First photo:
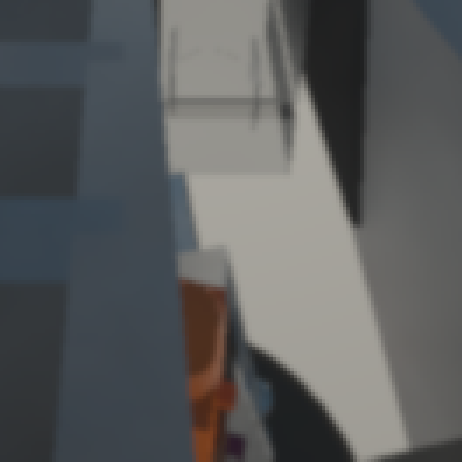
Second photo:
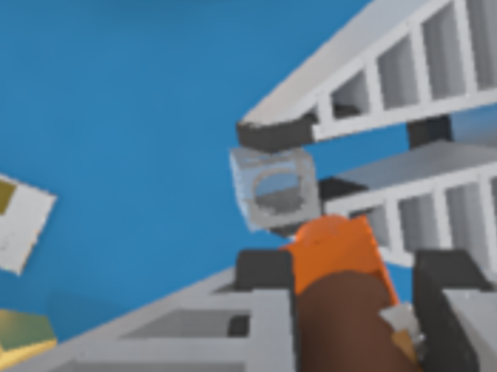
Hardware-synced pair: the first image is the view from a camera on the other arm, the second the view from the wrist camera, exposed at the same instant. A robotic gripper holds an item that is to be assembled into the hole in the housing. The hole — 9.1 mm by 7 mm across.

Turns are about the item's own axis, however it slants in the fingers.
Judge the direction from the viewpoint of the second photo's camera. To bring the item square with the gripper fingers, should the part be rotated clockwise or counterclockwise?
Clockwise
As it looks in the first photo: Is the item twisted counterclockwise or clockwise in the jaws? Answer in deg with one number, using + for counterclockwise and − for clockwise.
-21.6
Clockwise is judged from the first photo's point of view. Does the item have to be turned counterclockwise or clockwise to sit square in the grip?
Counterclockwise
